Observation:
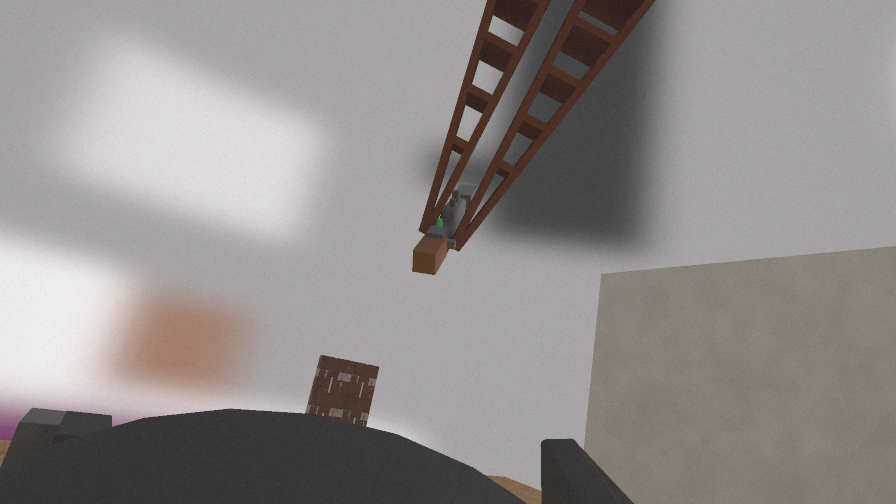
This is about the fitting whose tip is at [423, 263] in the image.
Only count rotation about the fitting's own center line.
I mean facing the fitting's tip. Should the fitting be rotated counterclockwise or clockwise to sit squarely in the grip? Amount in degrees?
clockwise, 22 degrees
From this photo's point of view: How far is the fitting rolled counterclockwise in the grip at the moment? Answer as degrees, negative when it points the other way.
22
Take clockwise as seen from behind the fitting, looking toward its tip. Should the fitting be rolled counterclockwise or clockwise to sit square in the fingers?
counterclockwise
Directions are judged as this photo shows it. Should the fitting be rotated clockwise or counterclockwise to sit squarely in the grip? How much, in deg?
clockwise, 22 degrees
